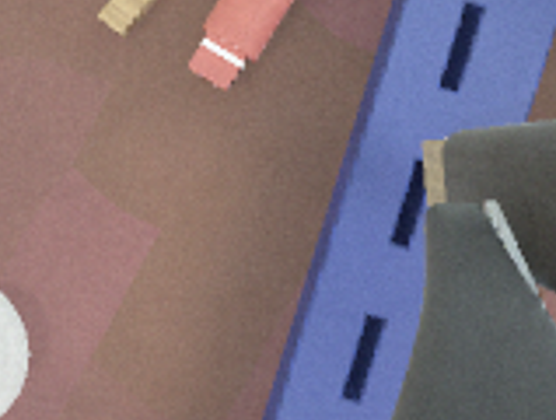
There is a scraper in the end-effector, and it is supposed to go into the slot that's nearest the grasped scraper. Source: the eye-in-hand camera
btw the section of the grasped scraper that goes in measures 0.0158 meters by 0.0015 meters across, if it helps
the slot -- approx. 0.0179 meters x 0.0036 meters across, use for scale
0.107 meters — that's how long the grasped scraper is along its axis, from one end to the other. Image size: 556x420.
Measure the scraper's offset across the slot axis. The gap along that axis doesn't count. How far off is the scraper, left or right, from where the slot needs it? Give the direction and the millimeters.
1.5 mm right
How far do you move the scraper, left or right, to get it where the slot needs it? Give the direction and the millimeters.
1.5 mm left
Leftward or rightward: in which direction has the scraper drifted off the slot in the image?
Rightward
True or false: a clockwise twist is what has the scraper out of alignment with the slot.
False
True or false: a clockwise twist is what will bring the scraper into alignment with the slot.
True
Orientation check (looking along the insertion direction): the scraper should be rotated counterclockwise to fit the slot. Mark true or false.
False
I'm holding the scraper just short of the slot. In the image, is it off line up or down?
up
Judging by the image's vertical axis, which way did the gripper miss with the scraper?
Up
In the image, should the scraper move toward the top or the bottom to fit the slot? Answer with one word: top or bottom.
bottom
